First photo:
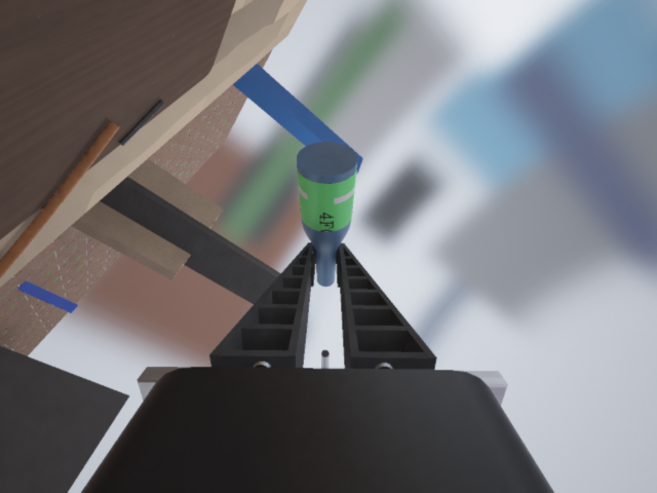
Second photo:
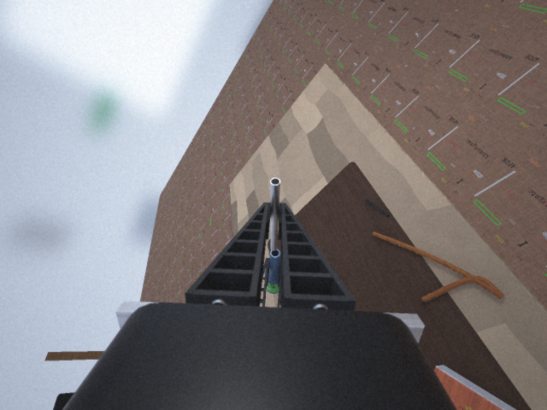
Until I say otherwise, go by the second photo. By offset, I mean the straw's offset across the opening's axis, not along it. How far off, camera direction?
29.7 mm too close to the camera.
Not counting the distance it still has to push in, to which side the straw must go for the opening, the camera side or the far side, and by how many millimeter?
To the far side, 29.7 mm.
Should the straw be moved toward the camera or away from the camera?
away from the camera
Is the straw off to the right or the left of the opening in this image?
The left
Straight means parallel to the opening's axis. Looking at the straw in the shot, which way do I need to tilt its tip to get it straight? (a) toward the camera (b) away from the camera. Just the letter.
a
